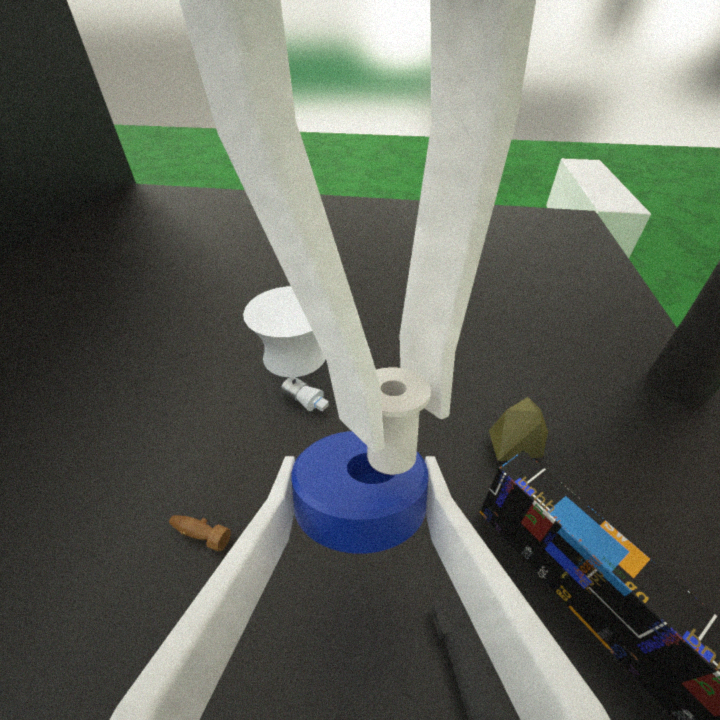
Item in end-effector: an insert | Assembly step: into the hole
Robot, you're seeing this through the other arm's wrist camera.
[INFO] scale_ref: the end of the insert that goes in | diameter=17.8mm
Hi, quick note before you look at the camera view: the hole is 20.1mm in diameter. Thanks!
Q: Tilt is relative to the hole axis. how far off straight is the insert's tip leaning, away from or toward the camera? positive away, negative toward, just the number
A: +11°

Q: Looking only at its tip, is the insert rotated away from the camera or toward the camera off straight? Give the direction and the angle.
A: Away from the camera, 11°

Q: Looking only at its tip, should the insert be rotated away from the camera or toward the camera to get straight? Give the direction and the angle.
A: Toward the camera, 11°

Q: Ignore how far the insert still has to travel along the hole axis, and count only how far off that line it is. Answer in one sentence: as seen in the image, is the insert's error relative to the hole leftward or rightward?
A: Its error is rightward.

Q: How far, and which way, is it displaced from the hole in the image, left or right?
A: 7 mm right

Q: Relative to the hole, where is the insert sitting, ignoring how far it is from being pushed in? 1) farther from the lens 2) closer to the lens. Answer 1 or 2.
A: 2

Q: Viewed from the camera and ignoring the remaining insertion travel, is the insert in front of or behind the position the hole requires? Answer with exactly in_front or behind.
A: in_front

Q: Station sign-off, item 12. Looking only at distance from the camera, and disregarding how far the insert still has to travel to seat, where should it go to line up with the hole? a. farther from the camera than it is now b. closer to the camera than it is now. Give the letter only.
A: a
